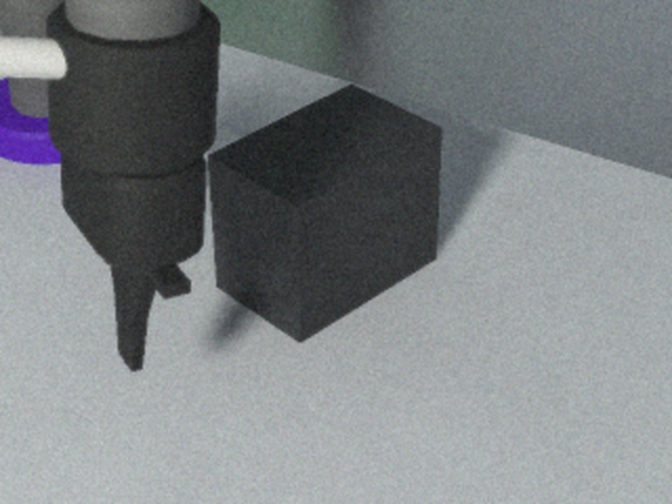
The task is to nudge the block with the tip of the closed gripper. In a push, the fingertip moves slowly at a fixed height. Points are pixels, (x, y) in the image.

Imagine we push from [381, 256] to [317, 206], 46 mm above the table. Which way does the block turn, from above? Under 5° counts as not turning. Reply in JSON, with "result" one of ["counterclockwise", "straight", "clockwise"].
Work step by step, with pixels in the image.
In the image, it goes mostly left.
The center of mass is at [326, 209]. Projected to the push's height, it's at [326, 199].
The push's line passes below the center of mass.
Pushing left, below the center of mass, turns it clockwise.
Answer: {"result": "clockwise"}
